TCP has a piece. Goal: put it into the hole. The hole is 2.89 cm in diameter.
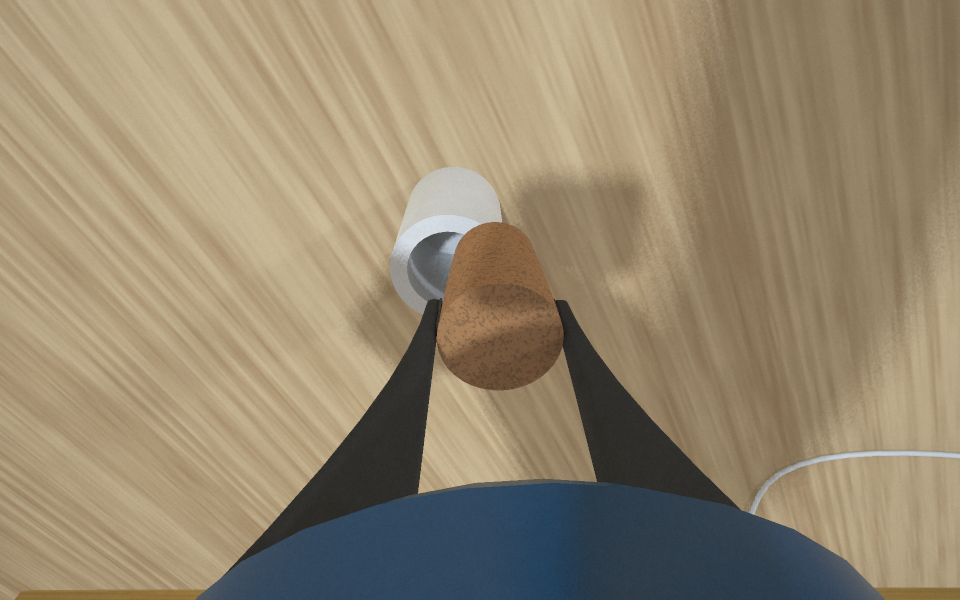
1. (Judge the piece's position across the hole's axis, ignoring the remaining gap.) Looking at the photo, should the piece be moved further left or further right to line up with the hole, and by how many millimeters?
Further left, 15 mm
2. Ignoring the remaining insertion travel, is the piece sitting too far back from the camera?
No.
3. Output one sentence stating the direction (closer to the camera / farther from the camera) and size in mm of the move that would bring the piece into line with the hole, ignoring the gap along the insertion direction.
Move it 10 mm farther from the camera.
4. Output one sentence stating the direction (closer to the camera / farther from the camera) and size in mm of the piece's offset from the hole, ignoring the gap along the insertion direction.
The piece is 10 mm closer to the camera.
